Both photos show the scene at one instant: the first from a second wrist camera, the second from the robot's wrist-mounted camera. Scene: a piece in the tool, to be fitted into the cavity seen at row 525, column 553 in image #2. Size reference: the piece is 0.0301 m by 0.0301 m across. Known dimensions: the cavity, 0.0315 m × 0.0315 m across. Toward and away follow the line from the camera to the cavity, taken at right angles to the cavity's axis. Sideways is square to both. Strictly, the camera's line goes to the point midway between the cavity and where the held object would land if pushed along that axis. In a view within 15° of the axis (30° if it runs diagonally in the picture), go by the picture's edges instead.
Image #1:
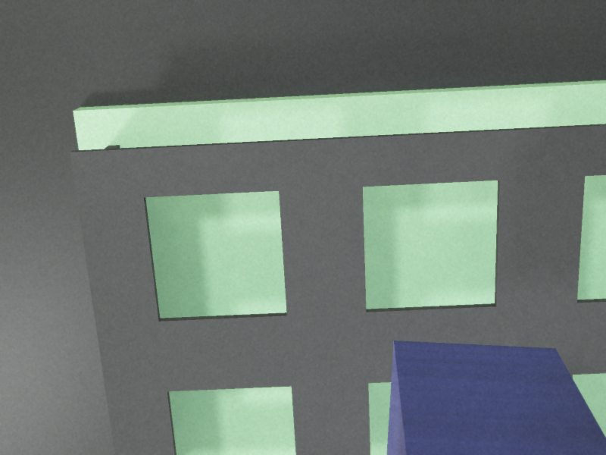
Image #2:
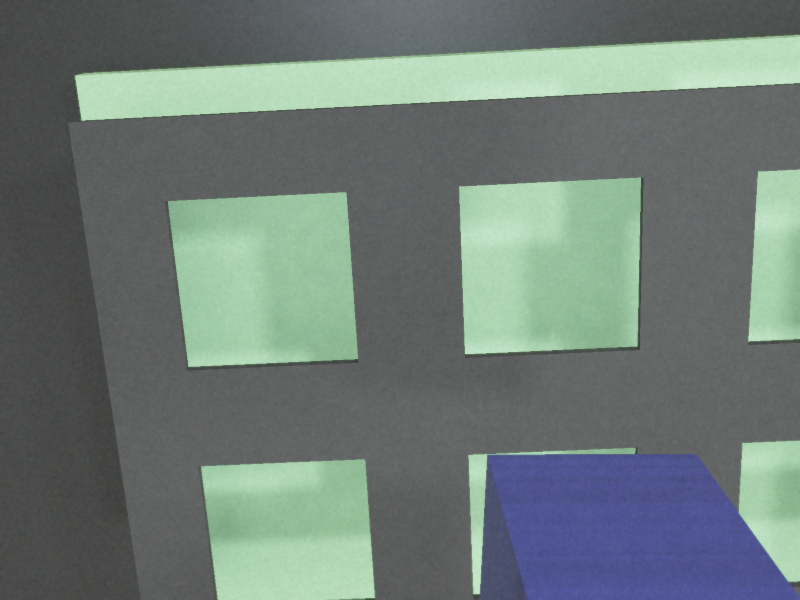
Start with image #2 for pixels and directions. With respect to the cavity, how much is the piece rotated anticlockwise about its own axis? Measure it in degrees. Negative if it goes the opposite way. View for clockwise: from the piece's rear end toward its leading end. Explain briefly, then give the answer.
Across its leading end, its midline runs from [486, 544] to [677, 543]
Matched to the cavity, that would run from [486, 550] to [678, 536]
So it's rolled about 4° clockwise
Answer: -4
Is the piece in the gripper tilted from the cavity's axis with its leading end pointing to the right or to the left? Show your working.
Leading end at [582, 543]
10 mm back along its center line: [598, 582]
If it were straight, that would be at [594, 582]
The difference has a component of 3.7 px to the right
At about 7.29 px/mm, that's 3.7 / 7.29 = 0.5 mm
Its rear end leans asin(0.5 / 10) = 3° that way, so its leading end points to the left
Answer: left
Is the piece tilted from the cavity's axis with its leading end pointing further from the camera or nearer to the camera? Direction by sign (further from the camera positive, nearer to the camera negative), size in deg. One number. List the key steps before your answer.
If it were straight, the piece would be seen about 33° from end-on
It's seen about 34° from end-on
Its rear end leans 34 - 33 = 1° further from the camera, so its leading end points nearer to the camera
Answer: -1
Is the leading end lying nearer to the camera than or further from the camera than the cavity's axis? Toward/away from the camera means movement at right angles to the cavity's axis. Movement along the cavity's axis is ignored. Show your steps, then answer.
Image #2: leading end at [582, 543], cavity at [553, 525]
Image #1: leading end at [466, 412], cavity at [431, 248]
Let g be the gap along the axis, d the offset away from image #2's camera, and s the offset to the right in image #2
s ≈ 3.9 mm
In image #2 it looks 3.5 mm out along the axis: 0.52 g + 0.85 d - 0.02 s = 3.5
In image #1 it looks 32.0 mm out along the axis: 0.36 g - 0.92 d - 0.15 s = 32.0
Solving: g = 39.5 mm, d = -20.0 mm
Answer: nearer
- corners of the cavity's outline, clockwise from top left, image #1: [362, 186], [499, 180], [496, 306], [366, 312]
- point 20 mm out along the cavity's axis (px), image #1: [445, 279]
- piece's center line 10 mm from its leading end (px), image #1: [474, 441]
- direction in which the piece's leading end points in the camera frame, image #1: [0.07, -0.30, 0.95]
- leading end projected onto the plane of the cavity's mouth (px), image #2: [547, 429]
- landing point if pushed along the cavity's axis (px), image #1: [435, 326]
